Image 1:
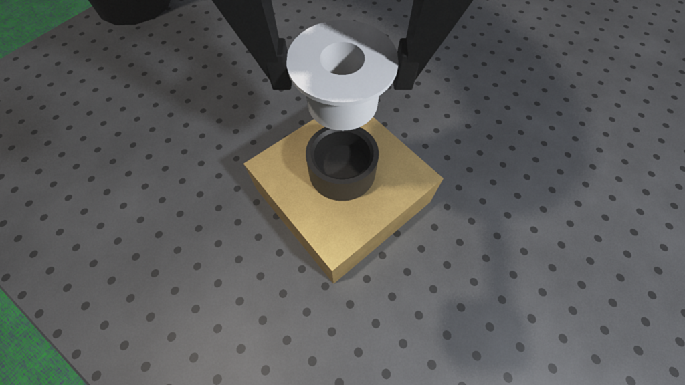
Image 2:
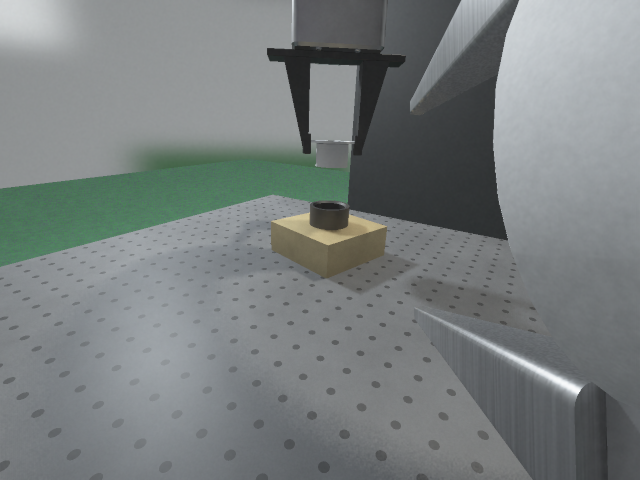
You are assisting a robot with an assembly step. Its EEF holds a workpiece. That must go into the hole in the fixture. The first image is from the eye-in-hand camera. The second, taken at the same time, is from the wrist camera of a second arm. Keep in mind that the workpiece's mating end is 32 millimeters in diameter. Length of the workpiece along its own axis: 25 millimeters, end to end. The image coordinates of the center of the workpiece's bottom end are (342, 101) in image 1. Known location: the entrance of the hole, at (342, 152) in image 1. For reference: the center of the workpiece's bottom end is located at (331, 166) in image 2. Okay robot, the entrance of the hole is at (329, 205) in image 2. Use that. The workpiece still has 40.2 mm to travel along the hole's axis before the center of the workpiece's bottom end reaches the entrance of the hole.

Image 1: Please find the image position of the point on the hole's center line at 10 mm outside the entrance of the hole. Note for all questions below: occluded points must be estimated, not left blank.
(342, 141)

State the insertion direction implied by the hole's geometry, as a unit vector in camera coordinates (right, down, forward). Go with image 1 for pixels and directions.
[0.00, 0.46, 0.89]

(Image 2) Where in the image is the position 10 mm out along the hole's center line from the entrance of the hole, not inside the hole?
(330, 195)

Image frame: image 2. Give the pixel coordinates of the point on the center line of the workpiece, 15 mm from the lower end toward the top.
(332, 151)

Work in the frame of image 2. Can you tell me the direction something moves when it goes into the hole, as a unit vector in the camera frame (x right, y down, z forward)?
[-0.04, 0.93, 0.36]

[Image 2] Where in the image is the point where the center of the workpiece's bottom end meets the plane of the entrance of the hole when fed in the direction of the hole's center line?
(329, 205)

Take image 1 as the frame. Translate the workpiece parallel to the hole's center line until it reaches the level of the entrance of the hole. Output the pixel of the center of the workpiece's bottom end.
(342, 152)

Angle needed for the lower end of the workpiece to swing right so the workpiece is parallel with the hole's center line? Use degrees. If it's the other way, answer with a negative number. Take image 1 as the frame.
0

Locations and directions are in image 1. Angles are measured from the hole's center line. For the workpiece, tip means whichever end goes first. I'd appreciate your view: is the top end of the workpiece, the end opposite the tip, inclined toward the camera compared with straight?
Yes

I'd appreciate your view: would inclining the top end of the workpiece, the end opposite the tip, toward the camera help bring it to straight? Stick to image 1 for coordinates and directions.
No
